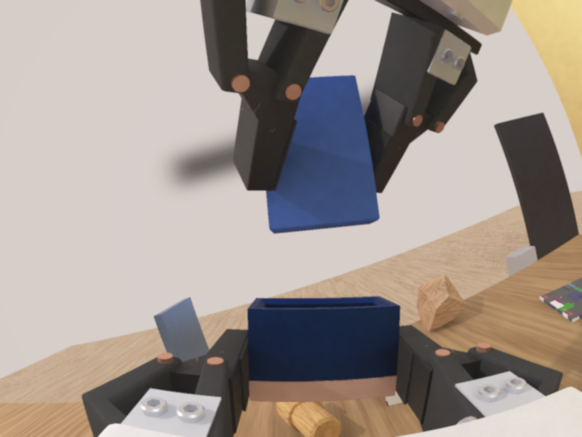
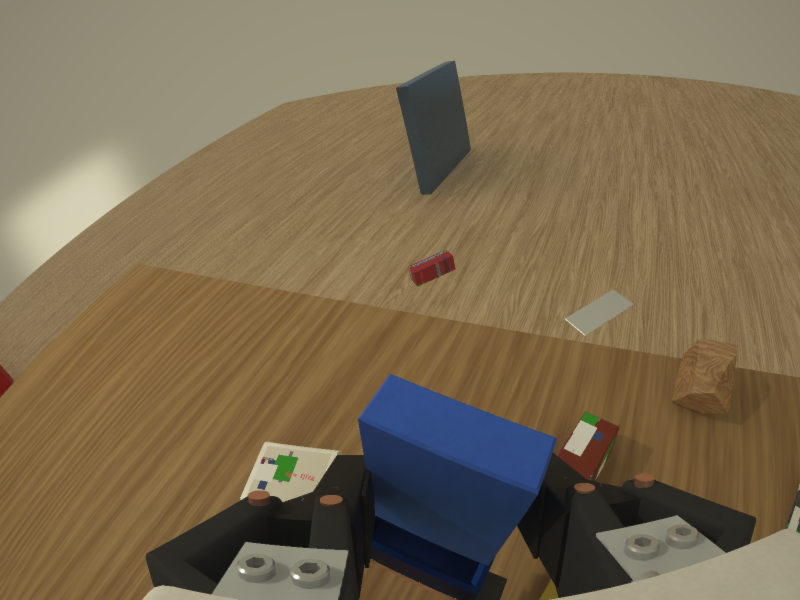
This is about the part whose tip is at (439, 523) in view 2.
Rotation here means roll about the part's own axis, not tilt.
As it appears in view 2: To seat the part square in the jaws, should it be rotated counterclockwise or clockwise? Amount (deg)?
Counterclockwise, 28 deg
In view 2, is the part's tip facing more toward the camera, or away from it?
Away
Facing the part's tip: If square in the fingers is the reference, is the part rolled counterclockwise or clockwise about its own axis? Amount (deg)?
Counterclockwise, 28 deg
